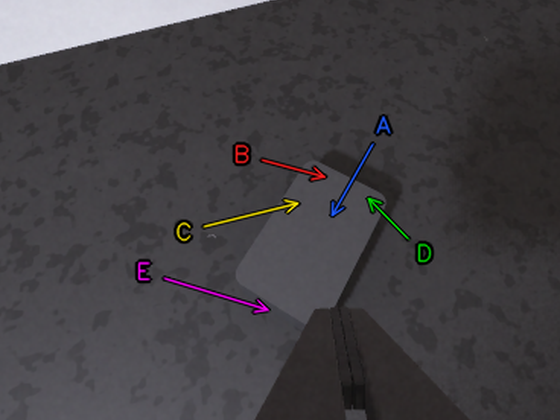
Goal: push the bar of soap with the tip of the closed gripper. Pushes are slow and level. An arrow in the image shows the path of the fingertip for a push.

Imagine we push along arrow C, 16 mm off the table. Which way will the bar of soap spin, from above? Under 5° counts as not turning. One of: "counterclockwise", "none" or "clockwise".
clockwise
